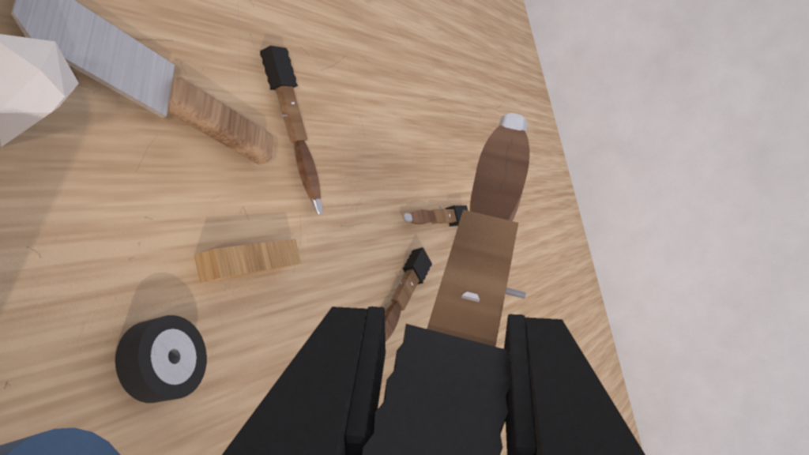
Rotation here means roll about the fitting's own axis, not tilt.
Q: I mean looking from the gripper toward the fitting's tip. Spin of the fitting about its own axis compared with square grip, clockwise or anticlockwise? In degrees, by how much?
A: clockwise, 6.6 degrees
